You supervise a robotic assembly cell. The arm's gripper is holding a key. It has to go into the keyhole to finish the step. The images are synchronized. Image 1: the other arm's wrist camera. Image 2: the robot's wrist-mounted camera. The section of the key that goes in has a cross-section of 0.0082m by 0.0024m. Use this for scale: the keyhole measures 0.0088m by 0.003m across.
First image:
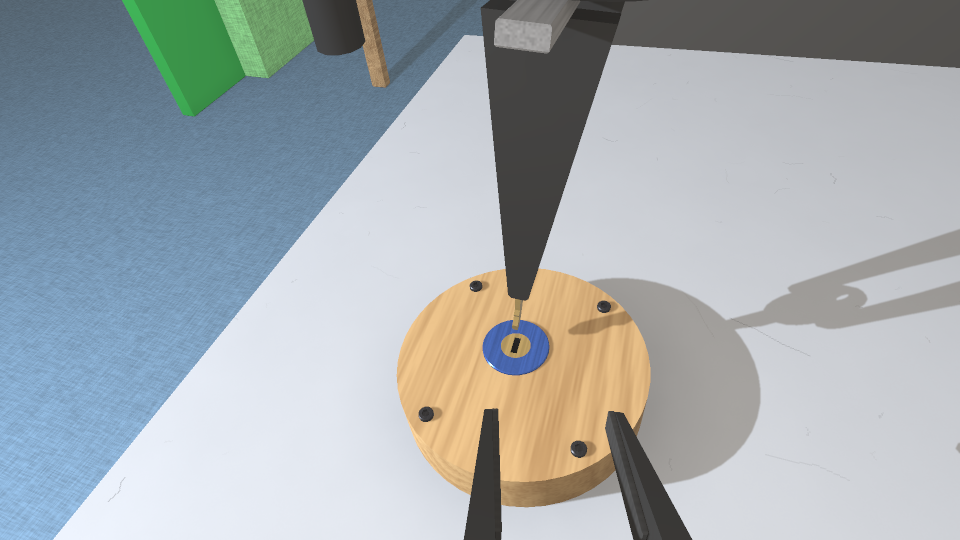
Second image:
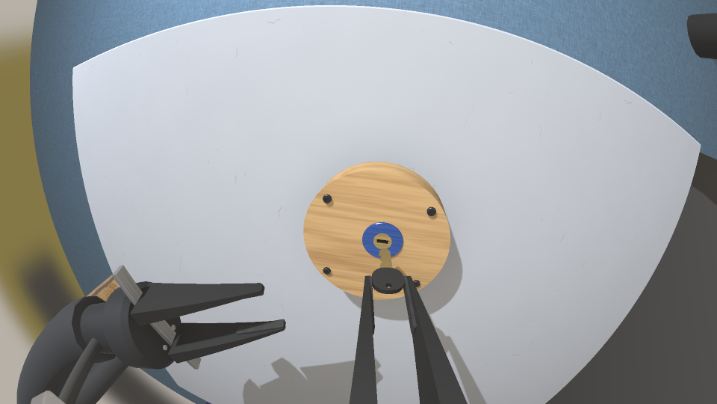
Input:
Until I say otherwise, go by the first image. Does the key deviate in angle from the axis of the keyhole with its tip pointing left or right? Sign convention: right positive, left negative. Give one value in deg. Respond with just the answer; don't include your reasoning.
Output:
-8
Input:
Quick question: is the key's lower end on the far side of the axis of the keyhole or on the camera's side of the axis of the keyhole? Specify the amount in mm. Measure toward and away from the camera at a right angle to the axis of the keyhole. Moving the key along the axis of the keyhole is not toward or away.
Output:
Far side, 1.8 mm
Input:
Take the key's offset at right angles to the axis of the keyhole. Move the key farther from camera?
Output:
No
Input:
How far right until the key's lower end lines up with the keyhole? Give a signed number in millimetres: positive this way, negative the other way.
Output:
-0.5
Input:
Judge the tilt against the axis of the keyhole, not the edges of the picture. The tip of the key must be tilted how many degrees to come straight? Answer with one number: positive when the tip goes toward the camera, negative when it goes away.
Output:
-9°
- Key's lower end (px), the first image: [515, 327]
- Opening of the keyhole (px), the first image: [515, 345]
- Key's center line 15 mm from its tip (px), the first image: [518, 303]
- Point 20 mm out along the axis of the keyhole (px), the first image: [514, 319]
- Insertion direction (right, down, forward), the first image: [0.09, 0.69, 0.72]
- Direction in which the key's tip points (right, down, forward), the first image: [-0.05, 0.79, 0.61]
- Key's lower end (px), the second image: [383, 249]
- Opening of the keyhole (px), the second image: [382, 241]
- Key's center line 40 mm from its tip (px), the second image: [389, 289]
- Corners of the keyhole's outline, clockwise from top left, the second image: [377, 239], [388, 240], [387, 243], [376, 242]
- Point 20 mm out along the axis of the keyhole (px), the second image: [379, 255]
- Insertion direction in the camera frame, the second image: [0.18, -0.40, 0.90]
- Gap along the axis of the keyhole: 11.1 mm
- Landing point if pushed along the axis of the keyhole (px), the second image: [384, 241]
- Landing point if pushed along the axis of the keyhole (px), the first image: [516, 342]
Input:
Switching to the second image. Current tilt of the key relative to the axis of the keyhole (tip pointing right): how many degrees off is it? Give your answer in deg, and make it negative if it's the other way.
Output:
-11
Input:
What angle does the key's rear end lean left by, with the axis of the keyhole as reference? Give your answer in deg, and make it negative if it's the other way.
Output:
-11
